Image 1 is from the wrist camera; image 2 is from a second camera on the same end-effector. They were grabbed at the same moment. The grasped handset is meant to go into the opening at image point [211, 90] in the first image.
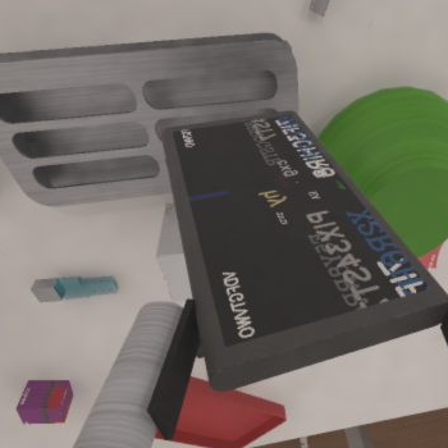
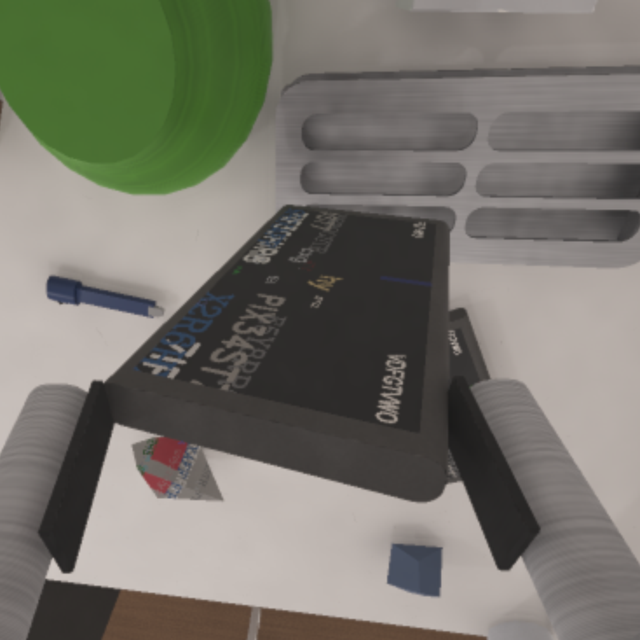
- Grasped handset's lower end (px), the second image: [359, 226]

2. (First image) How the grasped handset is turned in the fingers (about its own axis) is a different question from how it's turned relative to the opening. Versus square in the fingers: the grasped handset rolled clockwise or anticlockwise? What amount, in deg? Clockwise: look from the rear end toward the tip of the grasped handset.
1 degree clockwise

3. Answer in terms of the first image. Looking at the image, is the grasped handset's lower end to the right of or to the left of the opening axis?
Right

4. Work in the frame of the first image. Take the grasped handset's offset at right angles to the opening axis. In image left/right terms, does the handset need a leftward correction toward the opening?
Yes
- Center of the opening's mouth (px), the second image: [375, 220]
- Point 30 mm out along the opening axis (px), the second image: [378, 250]
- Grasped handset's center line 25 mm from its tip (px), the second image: [347, 249]
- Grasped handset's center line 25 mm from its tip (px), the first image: [246, 156]
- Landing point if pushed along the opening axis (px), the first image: [231, 108]
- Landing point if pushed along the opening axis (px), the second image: [358, 198]

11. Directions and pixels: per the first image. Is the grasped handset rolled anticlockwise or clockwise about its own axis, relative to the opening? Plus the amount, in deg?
2 degrees clockwise

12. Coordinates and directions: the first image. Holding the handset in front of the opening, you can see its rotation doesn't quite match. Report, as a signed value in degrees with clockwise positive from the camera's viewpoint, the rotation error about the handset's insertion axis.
+2 degrees
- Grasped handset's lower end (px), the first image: [233, 130]

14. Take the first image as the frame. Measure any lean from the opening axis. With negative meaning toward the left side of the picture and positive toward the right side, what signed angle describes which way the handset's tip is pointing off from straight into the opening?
-10°

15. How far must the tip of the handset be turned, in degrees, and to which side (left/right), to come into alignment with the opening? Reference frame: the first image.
10 degrees, right

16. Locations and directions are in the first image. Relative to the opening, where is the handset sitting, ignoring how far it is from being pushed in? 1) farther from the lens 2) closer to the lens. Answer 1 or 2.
1

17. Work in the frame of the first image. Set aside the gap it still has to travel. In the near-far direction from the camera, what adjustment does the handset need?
Move it nearer the camera.
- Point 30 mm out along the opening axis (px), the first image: [211, 111]

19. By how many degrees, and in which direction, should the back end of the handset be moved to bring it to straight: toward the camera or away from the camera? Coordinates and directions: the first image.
2°, toward the camera

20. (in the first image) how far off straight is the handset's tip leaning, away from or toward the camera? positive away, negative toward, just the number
-2°
